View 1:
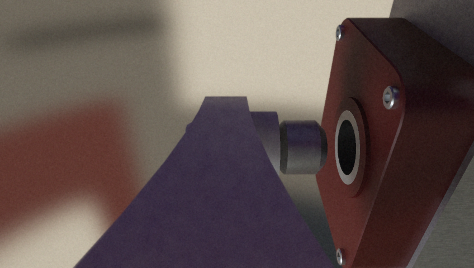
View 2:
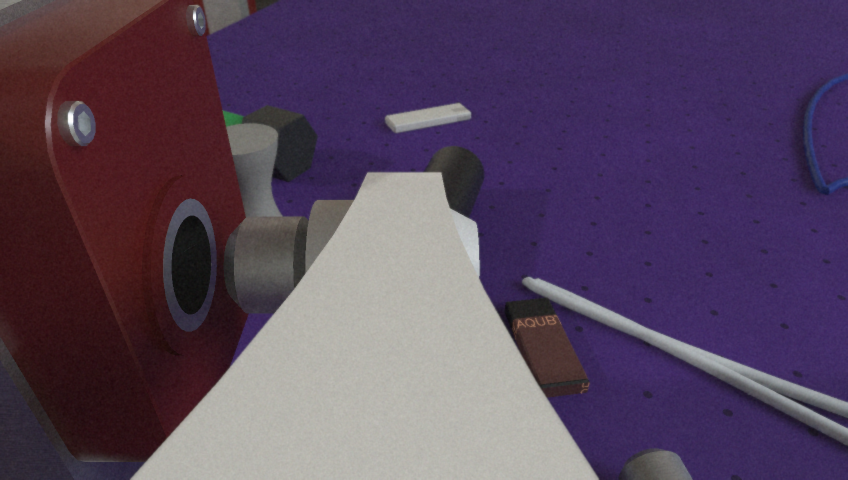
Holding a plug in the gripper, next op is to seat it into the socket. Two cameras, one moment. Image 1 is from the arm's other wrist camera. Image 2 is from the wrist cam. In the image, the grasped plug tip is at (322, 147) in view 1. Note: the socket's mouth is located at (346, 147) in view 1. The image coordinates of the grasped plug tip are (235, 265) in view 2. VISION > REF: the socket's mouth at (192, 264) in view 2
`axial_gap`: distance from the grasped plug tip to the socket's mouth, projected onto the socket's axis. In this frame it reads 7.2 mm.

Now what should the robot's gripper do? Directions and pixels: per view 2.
It's lined up and straight, so slide it straight in.
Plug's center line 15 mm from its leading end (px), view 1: (272, 147)
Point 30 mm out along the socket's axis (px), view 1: (246, 147)
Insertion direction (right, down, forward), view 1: [1.00, 0.00, 0.00]
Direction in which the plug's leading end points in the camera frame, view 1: [1.00, 0.00, 0.00]
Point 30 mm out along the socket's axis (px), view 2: (371, 264)
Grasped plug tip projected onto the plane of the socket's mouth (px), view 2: (192, 265)
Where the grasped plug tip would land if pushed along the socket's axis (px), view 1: (346, 147)
